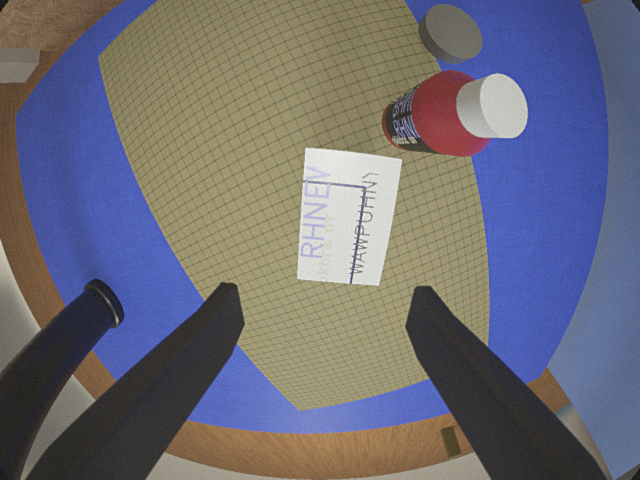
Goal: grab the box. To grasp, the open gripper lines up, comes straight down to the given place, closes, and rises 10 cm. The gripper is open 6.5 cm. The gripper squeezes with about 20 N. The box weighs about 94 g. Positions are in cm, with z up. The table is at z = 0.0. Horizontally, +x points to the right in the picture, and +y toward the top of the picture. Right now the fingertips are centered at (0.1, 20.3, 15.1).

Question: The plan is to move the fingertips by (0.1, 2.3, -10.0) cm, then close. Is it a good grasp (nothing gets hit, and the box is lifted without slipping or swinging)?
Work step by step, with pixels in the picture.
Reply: Open fingertips: (283, 194) and (373, 195)
Their height above the table: 5.0 cm
Way in: a finger hits the box at (396, 192).
Answer: No.
